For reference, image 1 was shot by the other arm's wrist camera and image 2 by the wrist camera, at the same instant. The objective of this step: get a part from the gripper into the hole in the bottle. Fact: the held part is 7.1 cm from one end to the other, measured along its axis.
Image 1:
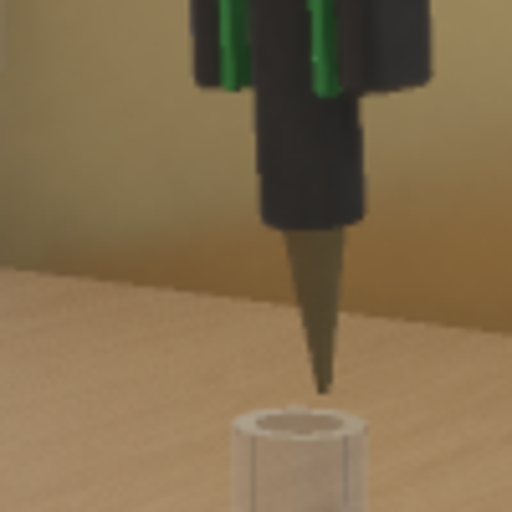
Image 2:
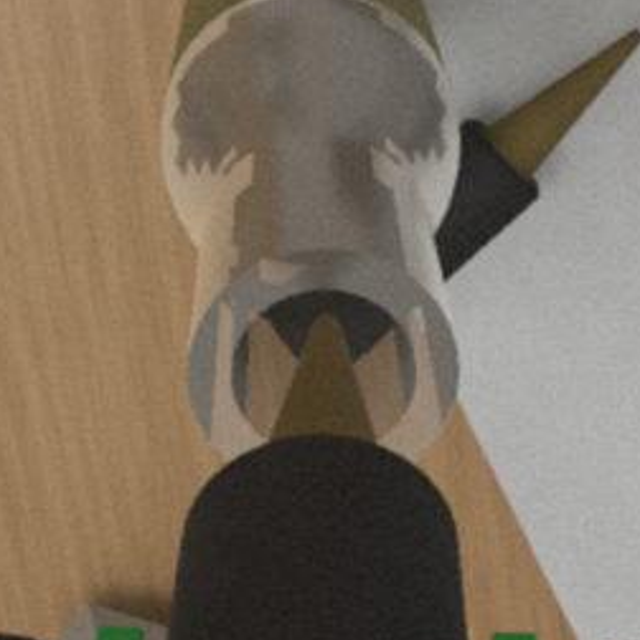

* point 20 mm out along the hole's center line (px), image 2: [331, 505]
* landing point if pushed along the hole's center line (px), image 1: [323, 417]
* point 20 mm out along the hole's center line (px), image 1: [302, 296]
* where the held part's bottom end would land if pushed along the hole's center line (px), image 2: [325, 306]
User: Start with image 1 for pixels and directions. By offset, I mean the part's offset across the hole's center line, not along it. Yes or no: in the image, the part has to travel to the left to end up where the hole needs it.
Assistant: Yes
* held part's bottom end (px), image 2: [326, 327]
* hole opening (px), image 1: [300, 423]
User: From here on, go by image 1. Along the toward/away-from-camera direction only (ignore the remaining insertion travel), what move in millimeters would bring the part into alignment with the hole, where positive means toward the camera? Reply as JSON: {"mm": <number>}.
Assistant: {"mm": 4.4}
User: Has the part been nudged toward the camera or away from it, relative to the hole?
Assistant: Away from it
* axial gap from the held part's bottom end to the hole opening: 3.8 mm
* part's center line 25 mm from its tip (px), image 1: [314, 236]
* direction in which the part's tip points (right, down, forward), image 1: [0.04, 0.96, 0.27]
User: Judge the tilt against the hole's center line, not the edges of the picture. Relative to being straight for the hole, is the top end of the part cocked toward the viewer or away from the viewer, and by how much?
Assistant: Toward the viewer, 2°
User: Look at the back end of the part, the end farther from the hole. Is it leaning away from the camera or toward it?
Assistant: Toward it
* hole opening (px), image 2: [324, 375]
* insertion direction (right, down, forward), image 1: [-0.04, 0.97, 0.22]
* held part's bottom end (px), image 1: [324, 393]
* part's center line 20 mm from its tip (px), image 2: [322, 477]
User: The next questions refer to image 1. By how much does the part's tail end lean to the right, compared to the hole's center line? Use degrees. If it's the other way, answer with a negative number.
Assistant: -4
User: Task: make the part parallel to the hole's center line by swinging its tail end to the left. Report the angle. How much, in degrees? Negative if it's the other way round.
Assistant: -4
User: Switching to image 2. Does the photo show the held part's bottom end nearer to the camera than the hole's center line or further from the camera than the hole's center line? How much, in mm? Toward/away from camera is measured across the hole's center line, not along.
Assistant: nearer, 5.7 mm
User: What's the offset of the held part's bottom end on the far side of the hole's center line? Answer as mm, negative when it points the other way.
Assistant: -5.7
